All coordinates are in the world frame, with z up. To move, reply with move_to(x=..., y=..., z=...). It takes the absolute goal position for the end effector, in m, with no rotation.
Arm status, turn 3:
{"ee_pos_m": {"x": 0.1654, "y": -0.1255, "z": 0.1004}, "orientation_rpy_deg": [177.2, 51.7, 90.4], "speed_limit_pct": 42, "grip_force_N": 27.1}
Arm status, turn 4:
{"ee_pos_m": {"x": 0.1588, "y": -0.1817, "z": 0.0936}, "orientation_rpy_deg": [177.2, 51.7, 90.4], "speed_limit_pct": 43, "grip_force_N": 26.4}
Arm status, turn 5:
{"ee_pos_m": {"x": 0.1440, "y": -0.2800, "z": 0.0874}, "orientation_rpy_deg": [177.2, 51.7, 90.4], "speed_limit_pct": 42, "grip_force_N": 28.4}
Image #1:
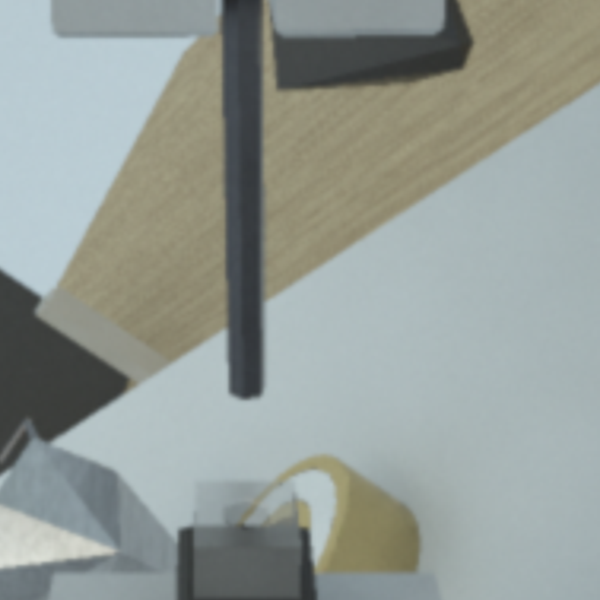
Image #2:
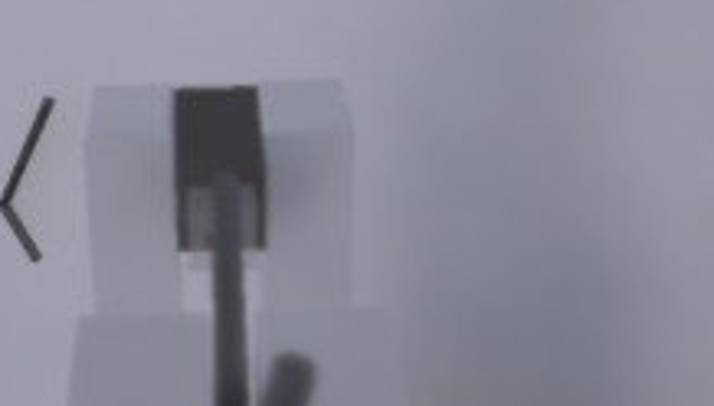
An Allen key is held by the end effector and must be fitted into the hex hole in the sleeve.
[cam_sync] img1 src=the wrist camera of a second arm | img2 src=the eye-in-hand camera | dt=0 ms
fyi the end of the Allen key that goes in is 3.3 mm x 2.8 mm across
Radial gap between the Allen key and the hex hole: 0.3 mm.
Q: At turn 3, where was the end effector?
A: {"x": 0.1654, "y": -0.1255, "z": 0.1004}
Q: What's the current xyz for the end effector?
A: {"x": 0.1440, "y": -0.2800, "z": 0.0874}
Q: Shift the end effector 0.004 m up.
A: move_to(x=0.1440, y=-0.2800, z=0.0914)
